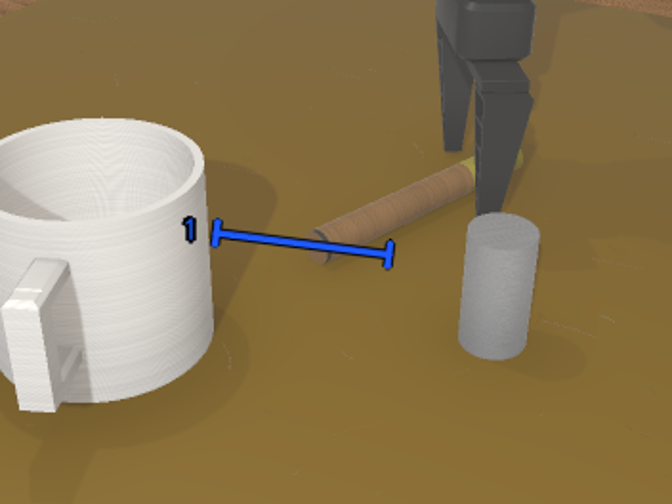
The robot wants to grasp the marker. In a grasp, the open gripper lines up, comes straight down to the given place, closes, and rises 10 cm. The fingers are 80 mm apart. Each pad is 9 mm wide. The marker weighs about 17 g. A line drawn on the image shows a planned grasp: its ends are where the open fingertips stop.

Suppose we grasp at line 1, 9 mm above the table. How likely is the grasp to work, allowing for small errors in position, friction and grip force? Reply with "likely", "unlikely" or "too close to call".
unlikely
